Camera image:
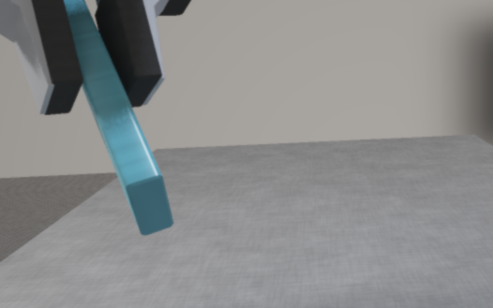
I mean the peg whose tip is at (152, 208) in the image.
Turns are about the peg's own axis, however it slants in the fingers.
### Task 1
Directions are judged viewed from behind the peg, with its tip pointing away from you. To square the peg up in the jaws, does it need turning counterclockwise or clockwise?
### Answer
counterclockwise
